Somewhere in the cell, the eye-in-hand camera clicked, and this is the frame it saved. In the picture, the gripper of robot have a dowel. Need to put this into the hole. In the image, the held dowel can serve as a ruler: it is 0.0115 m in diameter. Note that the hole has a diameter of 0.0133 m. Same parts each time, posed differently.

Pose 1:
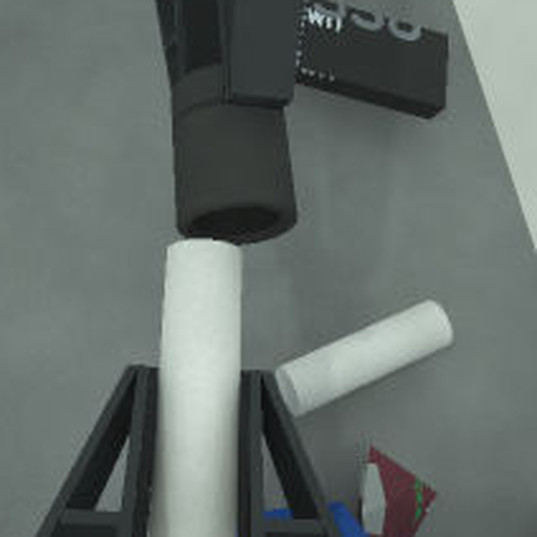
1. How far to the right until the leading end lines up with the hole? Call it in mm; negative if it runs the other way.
5.3

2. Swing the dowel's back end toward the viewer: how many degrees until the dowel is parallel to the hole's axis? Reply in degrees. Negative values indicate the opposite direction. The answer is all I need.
0.1

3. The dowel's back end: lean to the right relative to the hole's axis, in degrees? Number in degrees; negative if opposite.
-5.8

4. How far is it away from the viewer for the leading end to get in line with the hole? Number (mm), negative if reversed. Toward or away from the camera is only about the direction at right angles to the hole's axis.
-4.0
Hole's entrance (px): (237, 225)

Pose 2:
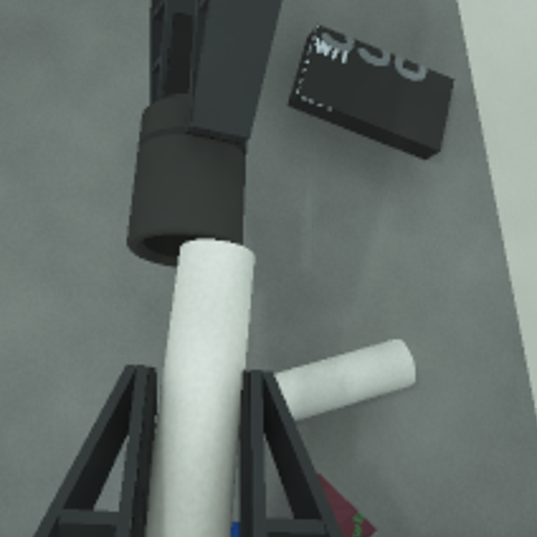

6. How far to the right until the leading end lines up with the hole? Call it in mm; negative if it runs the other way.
-5.2

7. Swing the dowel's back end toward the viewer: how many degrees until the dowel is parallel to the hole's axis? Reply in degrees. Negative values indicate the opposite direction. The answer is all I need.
-0.1

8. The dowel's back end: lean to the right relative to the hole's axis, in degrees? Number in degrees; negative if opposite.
-3.0

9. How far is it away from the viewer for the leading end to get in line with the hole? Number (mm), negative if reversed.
4.8
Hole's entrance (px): (184, 250)

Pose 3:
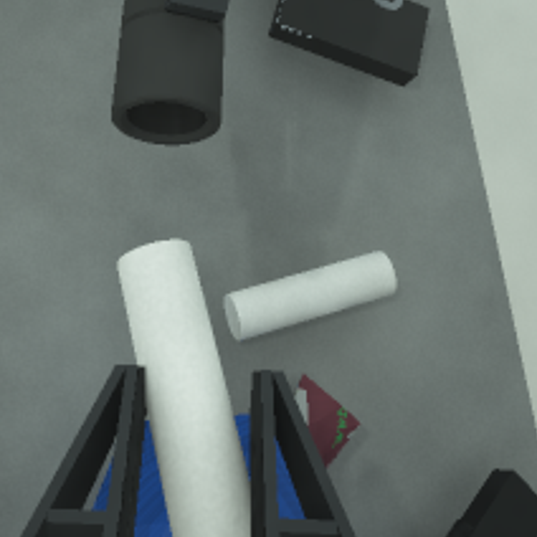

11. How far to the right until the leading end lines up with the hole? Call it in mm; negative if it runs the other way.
0.4

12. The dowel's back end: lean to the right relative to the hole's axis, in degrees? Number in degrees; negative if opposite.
16.9

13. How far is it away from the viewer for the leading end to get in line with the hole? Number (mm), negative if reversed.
-0.5
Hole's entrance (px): (166, 122)

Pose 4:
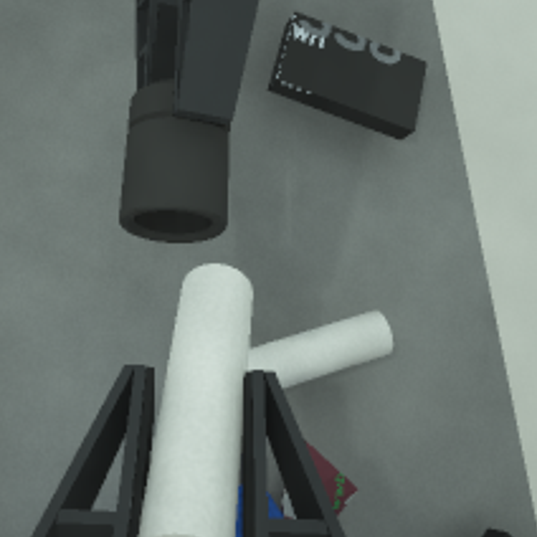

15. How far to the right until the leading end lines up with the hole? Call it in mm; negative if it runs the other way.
-7.9

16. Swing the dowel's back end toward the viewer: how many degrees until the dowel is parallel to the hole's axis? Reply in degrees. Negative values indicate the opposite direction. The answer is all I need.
-32.1

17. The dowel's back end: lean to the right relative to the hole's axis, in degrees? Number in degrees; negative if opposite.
-4.7

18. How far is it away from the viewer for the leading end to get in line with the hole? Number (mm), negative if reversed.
1.7
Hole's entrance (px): (172, 226)

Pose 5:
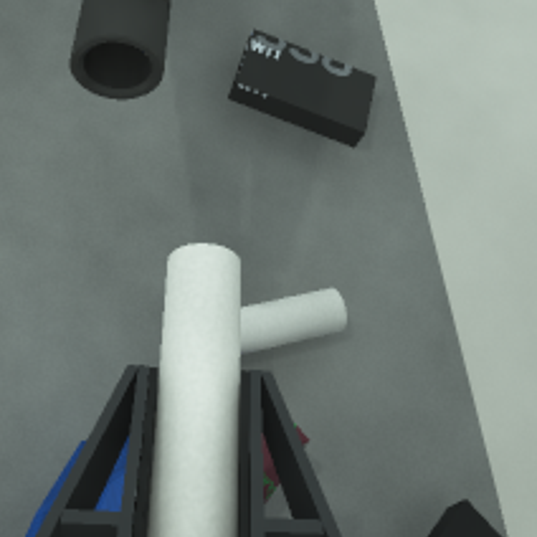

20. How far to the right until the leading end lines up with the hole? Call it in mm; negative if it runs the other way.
-18.5

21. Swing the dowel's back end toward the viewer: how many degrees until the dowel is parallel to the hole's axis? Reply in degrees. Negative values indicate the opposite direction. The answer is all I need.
2.1

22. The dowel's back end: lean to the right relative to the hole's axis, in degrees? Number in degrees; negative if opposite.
0.2

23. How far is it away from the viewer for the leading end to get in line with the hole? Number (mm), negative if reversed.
3.6
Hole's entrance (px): (116, 69)

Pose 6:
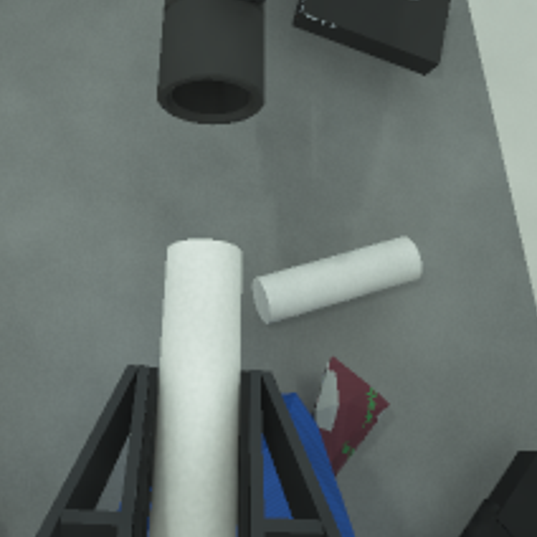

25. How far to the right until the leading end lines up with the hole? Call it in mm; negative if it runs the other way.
0.0

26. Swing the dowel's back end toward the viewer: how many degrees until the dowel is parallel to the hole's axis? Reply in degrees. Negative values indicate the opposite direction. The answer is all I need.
0.0

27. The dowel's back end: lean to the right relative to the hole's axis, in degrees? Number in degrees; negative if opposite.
0.0

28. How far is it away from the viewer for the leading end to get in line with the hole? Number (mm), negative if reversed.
0.0
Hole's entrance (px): (210, 101)
